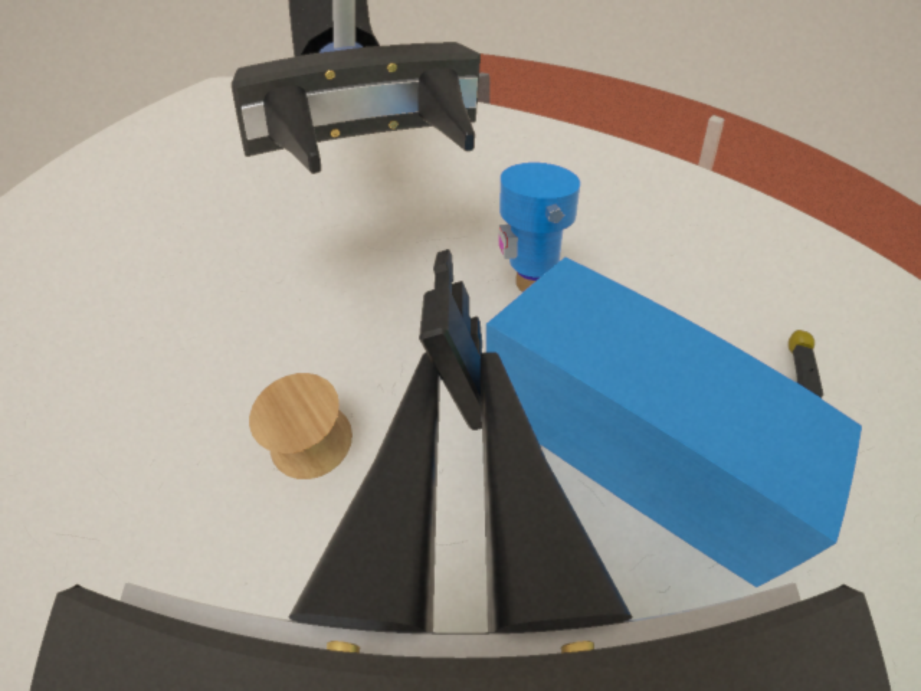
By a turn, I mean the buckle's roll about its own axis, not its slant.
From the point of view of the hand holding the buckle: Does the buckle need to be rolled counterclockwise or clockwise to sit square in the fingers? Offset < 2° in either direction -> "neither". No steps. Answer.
Clockwise
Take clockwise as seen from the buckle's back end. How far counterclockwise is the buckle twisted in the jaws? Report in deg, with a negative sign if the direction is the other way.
20
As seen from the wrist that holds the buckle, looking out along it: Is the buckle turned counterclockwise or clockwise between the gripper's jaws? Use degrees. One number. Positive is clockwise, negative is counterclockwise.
-20
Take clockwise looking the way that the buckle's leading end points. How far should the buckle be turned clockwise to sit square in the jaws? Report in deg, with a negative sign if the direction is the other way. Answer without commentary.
20
